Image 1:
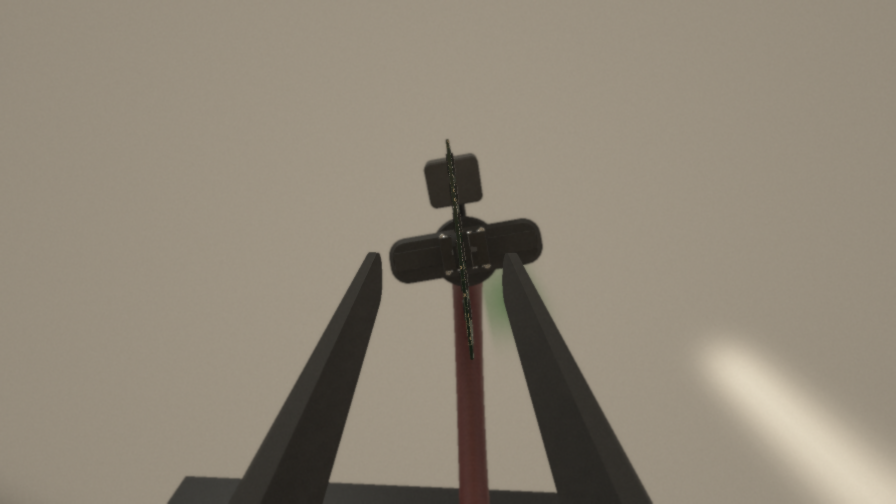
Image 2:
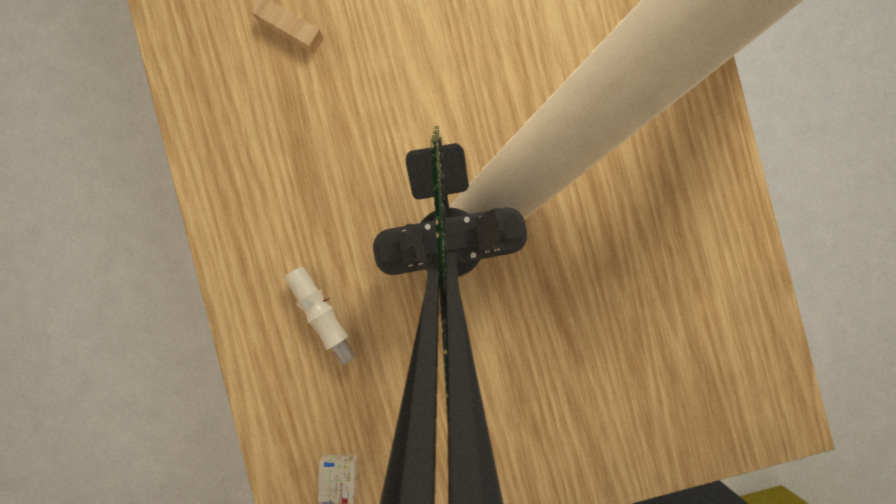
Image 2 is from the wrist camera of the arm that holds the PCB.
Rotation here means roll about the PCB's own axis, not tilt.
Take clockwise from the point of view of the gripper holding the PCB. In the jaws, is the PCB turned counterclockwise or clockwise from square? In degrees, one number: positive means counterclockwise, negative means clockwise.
3

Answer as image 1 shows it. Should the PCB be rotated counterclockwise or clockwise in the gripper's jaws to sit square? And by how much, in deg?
counterclockwise, 3°

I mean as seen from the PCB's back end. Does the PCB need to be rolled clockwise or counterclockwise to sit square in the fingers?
clockwise
